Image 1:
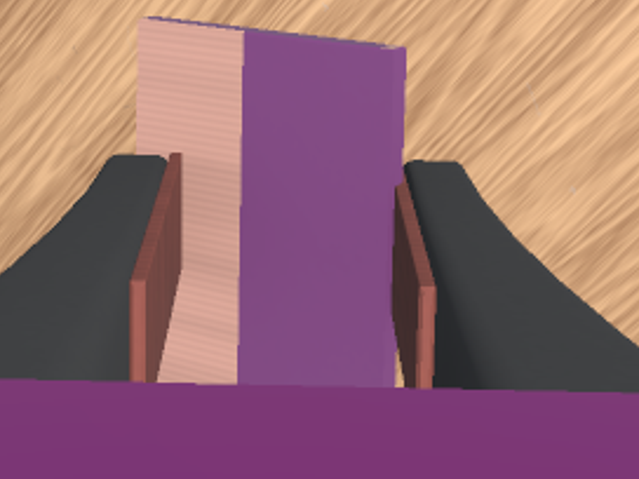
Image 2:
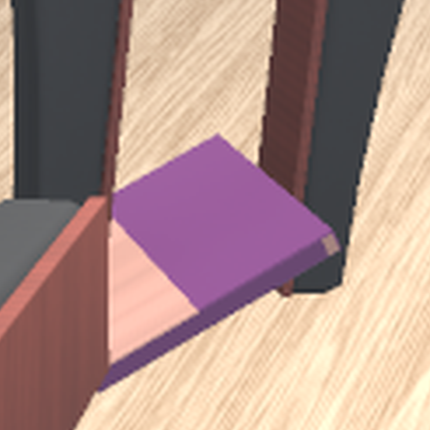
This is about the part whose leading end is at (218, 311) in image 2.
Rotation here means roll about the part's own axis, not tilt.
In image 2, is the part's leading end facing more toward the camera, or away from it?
Toward
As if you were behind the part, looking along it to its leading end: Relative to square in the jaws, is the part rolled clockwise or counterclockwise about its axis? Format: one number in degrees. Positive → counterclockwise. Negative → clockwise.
-32
